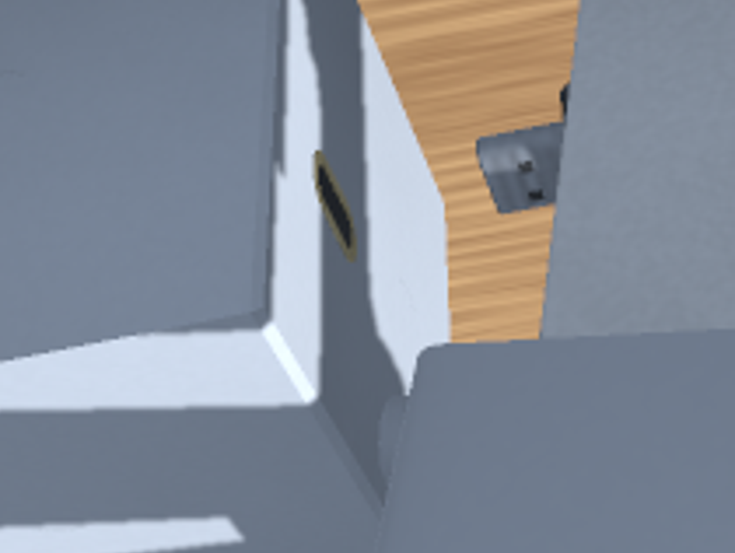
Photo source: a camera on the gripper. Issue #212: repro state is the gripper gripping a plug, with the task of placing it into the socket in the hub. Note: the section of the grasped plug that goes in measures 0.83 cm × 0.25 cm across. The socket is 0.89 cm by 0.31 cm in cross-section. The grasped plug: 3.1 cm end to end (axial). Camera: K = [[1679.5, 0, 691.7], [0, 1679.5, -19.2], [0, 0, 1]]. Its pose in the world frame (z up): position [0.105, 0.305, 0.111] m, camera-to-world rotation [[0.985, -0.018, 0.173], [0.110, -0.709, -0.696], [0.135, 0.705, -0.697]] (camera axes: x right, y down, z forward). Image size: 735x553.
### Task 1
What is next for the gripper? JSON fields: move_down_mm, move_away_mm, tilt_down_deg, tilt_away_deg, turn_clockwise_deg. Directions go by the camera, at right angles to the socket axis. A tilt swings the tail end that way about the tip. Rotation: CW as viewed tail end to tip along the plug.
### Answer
{"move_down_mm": 0.0, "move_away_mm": 0.0, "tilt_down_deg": 0, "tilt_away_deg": 0, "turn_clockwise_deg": 0}

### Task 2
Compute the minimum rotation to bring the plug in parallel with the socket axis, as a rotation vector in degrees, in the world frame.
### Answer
[0, 0, 0]

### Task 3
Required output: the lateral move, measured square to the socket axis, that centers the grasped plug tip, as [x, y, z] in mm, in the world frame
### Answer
[0.0, 0.0, -0.1]

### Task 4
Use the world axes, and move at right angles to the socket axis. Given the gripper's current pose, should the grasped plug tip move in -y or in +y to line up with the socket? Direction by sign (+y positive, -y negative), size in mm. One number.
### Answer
0

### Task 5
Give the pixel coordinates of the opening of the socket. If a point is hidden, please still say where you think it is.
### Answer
[335, 207]

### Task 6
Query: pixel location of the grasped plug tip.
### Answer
[487, 177]

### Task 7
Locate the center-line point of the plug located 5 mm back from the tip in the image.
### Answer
[551, 164]

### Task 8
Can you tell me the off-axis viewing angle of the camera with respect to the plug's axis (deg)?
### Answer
81°

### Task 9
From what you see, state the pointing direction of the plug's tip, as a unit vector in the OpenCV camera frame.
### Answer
[-0.98, 0.20, 0.01]

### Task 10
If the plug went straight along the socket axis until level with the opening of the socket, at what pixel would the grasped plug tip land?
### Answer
[335, 207]

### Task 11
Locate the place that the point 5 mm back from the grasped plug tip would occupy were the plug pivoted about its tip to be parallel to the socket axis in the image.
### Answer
[551, 164]
